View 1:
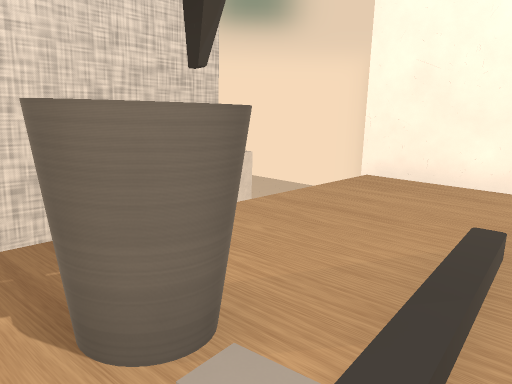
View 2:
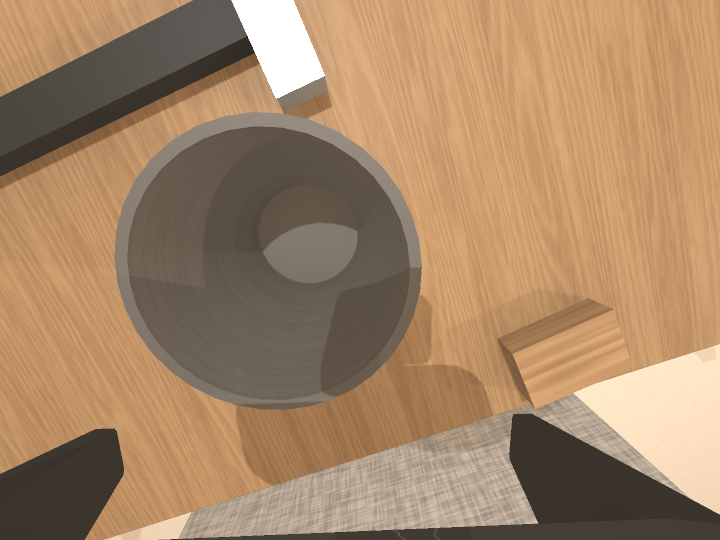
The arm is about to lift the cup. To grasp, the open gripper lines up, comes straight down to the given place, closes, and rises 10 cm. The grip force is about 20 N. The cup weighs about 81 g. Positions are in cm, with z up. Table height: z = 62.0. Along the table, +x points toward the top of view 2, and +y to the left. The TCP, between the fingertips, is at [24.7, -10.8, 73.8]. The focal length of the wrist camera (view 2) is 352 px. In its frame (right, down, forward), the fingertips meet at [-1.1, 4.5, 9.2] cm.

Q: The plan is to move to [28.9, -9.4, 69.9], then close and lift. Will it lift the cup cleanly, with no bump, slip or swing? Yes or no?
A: Yes
